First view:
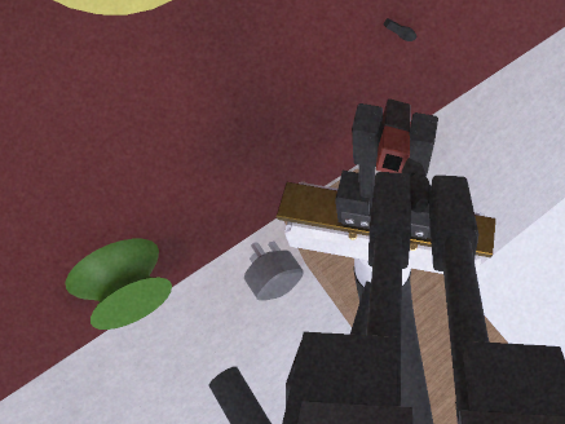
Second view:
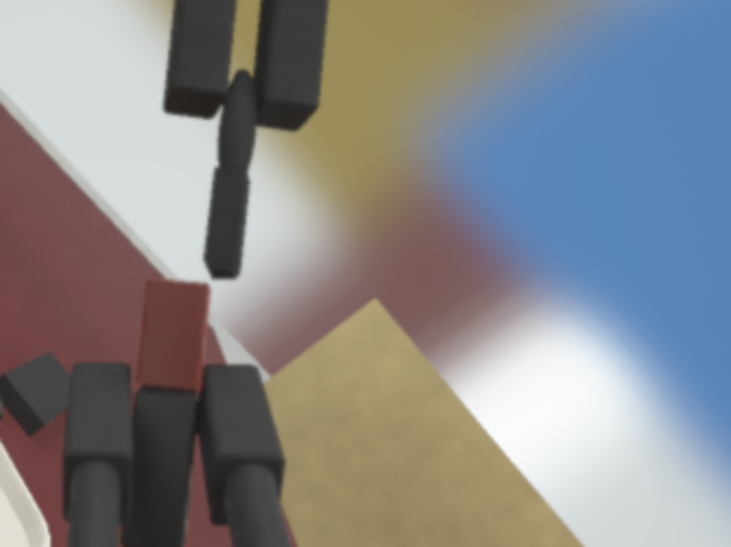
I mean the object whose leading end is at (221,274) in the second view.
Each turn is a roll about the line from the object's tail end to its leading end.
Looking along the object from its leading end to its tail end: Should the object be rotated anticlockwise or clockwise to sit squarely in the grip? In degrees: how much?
clockwise, 23°
